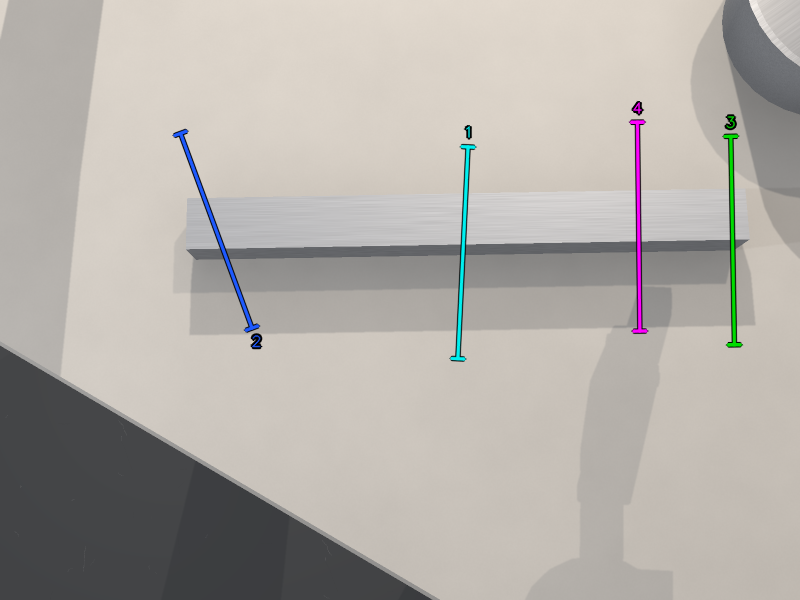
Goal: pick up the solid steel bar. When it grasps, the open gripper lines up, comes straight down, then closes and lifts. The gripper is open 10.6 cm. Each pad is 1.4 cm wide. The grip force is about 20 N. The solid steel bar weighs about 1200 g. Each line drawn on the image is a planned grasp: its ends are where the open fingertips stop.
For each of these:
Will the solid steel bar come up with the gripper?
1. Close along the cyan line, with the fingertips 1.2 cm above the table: Yes.
